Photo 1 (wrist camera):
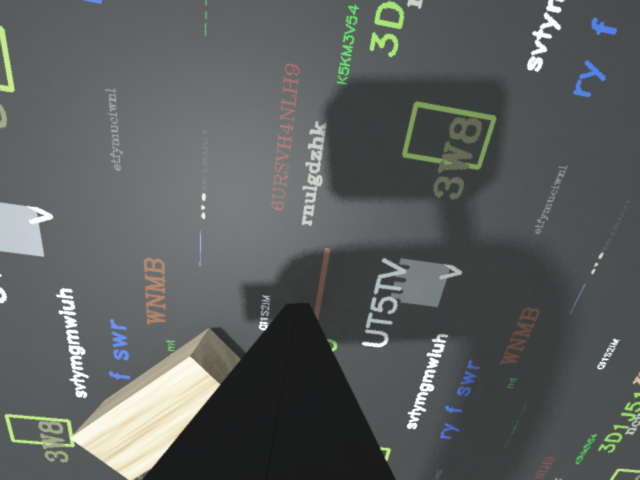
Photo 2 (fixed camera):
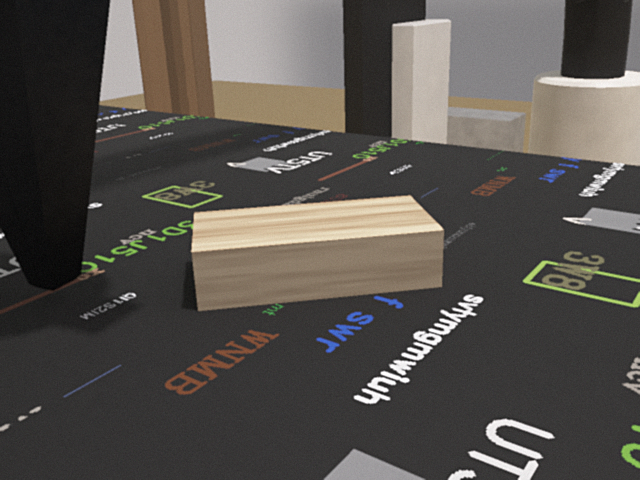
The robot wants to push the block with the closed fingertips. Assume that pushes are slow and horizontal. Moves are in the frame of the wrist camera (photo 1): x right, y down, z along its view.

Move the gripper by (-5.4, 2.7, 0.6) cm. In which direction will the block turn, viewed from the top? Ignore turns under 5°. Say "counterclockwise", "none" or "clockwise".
counterclockwise
